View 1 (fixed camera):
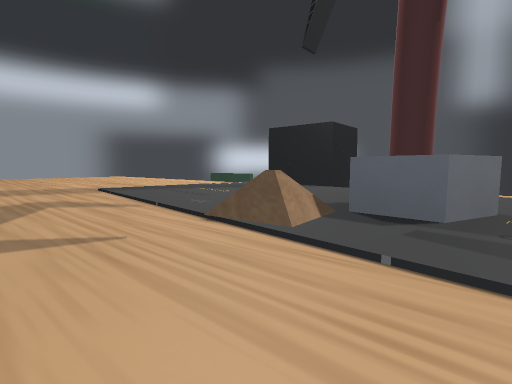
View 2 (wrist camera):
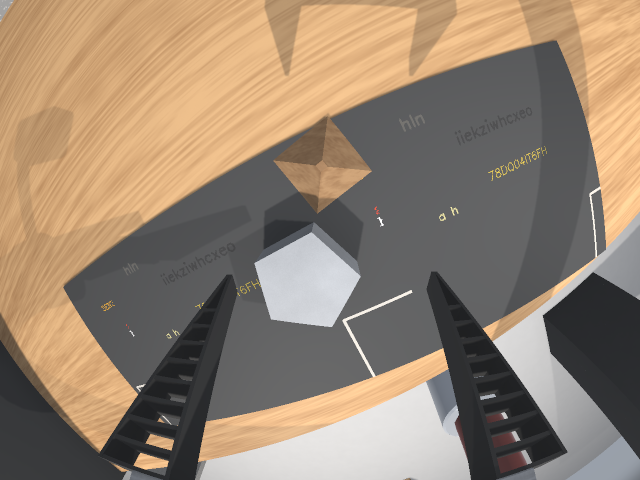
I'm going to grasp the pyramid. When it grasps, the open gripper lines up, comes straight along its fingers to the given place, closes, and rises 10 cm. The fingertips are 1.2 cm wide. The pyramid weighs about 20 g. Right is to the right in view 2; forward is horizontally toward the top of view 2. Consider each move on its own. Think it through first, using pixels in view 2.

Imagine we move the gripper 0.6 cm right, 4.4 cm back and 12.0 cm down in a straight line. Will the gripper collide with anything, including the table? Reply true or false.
Path of the gripper's tip: [331, 283] to [337, 272]
Height above the table: 12.1 cm to 0.1 cm
After 9.1 cm, a finger hits the pentagonal plastic block at [275, 280].
Answer: true

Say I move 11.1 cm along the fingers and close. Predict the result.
Open fingertips: [271, 182] and [389, 180]
Their height above the table: 1.6 cm
Way in: clear.
The fingers overlap it by 0.5 cm from their tips.
They meet a corner or a slope.
That's too steep for friction to hold.
Answer: It slips out of the fingers as they lift.

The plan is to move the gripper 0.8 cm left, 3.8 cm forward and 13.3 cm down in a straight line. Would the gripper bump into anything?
Path of the gripper's tip: [331, 283] to [322, 177]
Height above the table: 12.1 cm to -1.3 cm
After 12.4 cm, a finger hits the table at [378, 189].
Answer: Yes.

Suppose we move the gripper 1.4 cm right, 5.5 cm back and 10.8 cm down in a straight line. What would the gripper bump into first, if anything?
Path of the gripper's tip: [331, 283] to [346, 289]
Height above the table: 12.1 cm to 1.3 cm
After 9.7 cm, a finger hits the pentagonal plastic block at [285, 294].
Answer: The pentagonal plastic block
